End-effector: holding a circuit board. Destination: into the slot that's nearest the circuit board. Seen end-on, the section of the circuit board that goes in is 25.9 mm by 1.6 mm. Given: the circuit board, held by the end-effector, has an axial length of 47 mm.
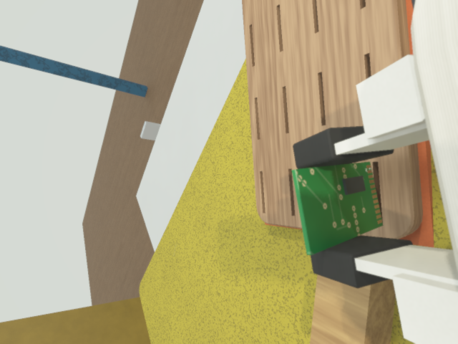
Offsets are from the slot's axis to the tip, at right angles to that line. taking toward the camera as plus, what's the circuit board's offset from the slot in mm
+2.7 mm
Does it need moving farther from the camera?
Yes.
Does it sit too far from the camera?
No.
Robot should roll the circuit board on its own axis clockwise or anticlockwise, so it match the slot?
clockwise
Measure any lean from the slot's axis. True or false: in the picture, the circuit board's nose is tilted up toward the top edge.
True
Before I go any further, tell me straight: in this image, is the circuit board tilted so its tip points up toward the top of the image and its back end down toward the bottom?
Yes
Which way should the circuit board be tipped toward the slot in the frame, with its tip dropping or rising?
dropping
